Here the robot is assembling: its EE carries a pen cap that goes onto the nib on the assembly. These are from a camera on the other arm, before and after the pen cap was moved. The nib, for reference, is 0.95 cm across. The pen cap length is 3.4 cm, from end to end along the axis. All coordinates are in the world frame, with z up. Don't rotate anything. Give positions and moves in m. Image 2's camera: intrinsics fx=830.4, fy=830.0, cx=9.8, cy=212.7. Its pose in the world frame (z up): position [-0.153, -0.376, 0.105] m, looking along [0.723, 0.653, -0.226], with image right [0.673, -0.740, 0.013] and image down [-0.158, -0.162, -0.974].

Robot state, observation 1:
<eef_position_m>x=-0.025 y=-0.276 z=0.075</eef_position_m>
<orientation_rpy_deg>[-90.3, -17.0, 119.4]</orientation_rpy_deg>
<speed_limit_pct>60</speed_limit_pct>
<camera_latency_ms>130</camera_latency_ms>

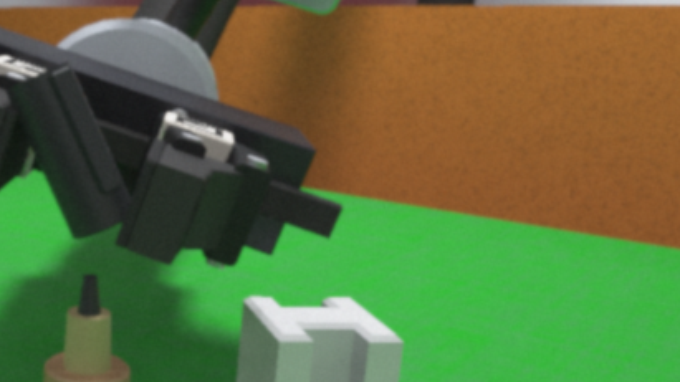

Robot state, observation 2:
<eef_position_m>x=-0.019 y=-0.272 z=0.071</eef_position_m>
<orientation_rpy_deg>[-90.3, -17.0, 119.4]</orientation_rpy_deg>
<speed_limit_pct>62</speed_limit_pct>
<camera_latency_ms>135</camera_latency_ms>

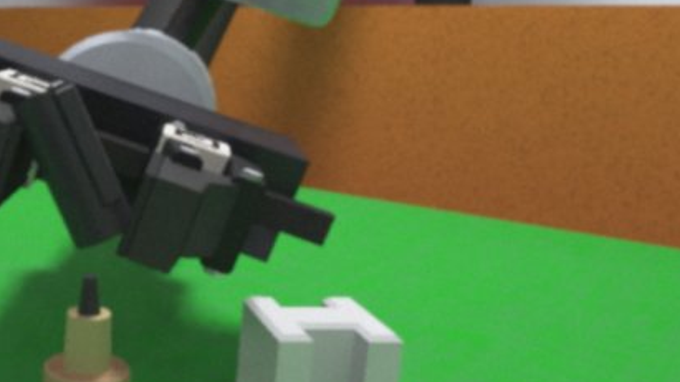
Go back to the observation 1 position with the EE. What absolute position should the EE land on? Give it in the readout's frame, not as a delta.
x=-0.025 y=-0.276 z=0.075

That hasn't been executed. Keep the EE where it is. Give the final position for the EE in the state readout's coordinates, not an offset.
x=-0.019 y=-0.272 z=0.071
